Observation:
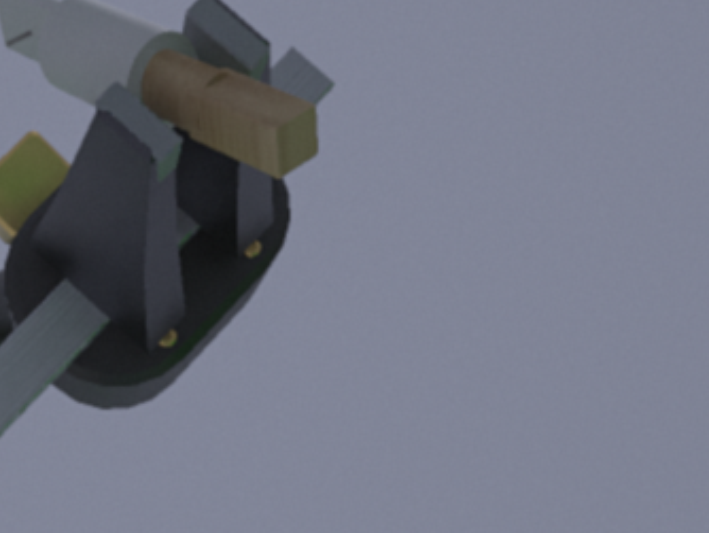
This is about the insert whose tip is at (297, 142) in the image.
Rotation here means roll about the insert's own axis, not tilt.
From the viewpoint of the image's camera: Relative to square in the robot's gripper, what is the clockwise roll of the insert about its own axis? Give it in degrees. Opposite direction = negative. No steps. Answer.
19
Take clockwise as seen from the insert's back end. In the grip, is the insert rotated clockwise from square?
no
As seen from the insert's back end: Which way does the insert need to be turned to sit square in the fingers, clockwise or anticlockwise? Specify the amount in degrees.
19° clockwise
